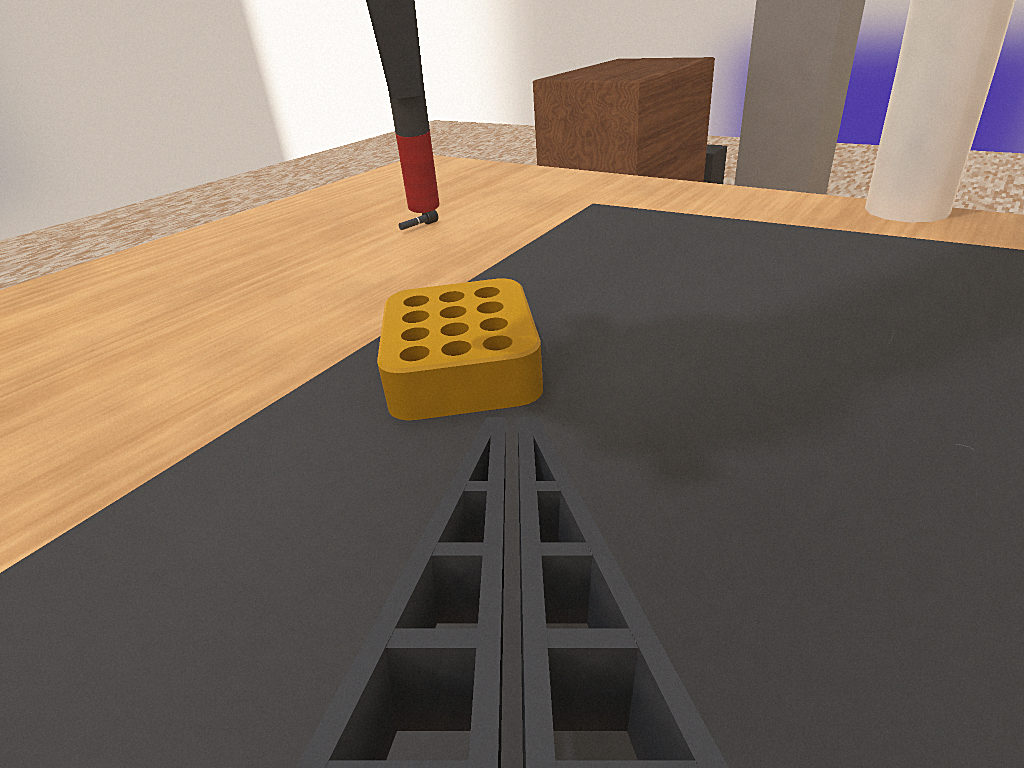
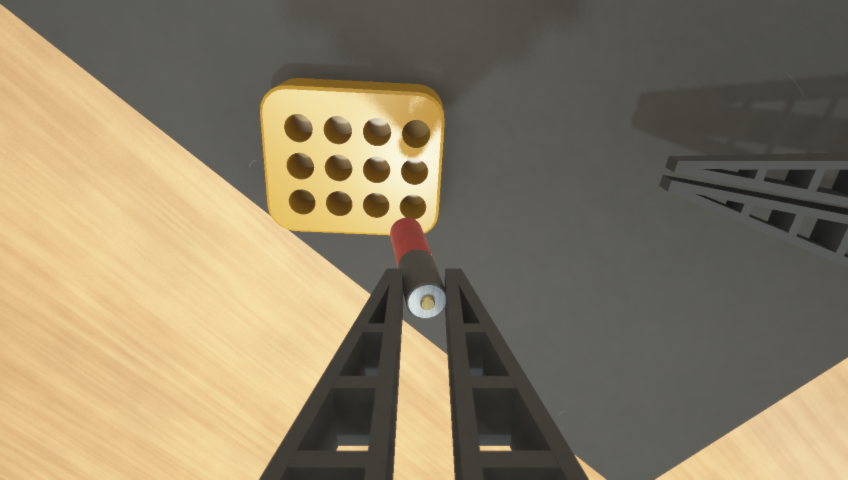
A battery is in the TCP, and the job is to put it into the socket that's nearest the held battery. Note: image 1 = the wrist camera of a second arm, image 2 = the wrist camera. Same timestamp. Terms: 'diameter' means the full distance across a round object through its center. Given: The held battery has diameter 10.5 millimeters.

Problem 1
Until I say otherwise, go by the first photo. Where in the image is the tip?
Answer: [423, 206]

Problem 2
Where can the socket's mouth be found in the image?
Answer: [456, 348]

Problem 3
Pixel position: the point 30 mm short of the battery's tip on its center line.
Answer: [409, 111]

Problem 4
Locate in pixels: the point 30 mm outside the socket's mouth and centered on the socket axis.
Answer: [445, 273]

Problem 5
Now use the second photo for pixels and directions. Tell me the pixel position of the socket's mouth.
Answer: [414, 171]

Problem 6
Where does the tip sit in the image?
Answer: [406, 232]

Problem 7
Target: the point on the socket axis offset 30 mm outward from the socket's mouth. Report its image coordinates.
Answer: [413, 196]

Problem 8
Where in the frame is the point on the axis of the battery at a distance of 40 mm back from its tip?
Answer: [424, 293]

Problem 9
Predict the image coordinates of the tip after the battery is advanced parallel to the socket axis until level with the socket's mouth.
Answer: [410, 180]

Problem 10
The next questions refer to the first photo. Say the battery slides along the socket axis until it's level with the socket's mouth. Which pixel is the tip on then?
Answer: [446, 347]

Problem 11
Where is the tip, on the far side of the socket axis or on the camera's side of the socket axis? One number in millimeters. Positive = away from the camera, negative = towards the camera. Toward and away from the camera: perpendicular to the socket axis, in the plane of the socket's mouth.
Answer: 2

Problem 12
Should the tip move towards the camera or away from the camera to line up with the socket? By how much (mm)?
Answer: Towards, 2 mm

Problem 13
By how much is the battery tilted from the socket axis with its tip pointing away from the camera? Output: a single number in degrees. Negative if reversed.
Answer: 9

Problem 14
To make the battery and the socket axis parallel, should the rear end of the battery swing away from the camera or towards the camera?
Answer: Away

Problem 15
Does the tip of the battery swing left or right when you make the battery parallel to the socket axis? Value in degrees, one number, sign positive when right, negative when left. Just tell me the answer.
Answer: 1

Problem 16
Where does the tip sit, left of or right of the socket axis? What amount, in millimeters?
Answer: Left, 4 mm

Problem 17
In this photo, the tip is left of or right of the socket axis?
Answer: Left

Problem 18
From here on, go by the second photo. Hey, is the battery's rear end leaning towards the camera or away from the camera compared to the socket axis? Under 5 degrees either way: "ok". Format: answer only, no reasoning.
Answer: ok

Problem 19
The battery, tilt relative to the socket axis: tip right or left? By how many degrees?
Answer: Left, 9 degrees

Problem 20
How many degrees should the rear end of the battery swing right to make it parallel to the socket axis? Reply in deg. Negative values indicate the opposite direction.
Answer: -9
